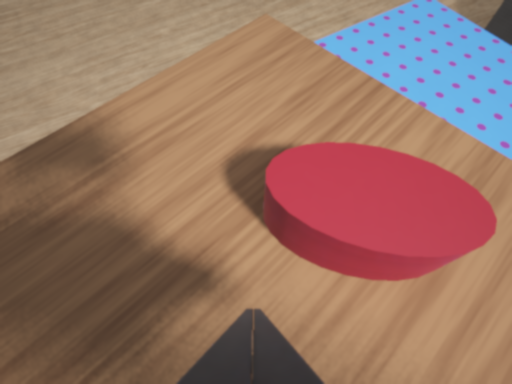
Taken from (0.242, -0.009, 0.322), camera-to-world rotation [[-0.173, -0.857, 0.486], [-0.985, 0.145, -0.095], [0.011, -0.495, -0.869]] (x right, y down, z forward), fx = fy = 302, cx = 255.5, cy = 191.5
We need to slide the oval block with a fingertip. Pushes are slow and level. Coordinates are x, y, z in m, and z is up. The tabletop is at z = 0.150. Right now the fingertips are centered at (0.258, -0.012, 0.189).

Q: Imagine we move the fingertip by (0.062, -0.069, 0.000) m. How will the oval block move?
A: It slides, and turns clockwise by about 30° (seen from above).

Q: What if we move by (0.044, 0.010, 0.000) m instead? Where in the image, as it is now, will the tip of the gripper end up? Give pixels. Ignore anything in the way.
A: (217, 223)

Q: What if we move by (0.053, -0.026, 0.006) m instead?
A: (286, 191)

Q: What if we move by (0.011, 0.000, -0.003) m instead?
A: (248, 292)
